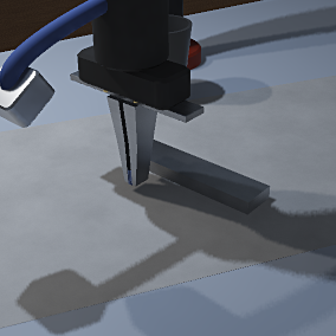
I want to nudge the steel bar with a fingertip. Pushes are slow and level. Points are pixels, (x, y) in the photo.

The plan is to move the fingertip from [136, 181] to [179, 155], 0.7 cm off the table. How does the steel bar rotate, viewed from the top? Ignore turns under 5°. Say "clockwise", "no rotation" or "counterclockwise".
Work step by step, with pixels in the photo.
In the photo, it goes mostly right.
The center of mass is at [192, 172].
The push's line passes above the center of mass.
Pushing right, above the center of mass, turns it clockwise.
Answer: clockwise
